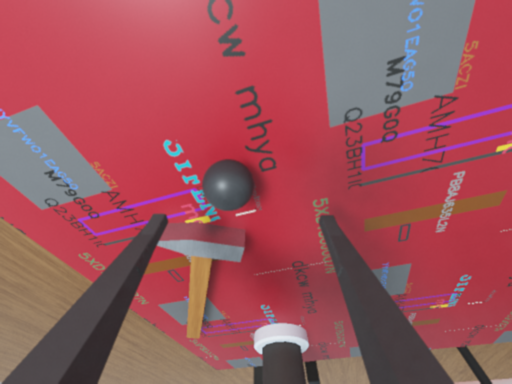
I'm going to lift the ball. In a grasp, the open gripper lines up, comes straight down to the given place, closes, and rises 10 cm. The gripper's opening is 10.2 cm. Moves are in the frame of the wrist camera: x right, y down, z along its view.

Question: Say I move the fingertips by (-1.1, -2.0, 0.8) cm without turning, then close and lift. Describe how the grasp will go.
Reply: It's held firmly, and lifts cleanly.

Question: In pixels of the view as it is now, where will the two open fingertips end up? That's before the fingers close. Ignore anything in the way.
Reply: (156, 188) and (299, 189)

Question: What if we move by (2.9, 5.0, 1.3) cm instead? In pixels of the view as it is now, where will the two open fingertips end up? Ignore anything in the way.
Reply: (214, 283) and (352, 284)

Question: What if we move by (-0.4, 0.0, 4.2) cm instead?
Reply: (184, 211) and (300, 212)

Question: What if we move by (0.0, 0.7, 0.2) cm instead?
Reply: (169, 227) and (318, 228)

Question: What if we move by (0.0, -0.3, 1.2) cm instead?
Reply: (174, 212) and (314, 213)

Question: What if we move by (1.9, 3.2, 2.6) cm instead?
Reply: (205, 253) and (332, 254)

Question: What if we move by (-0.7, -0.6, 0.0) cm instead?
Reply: (156, 208) and (308, 209)

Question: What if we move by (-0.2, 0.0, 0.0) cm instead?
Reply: (164, 217) and (315, 218)

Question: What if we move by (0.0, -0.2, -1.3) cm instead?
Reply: (158, 217) and (325, 218)
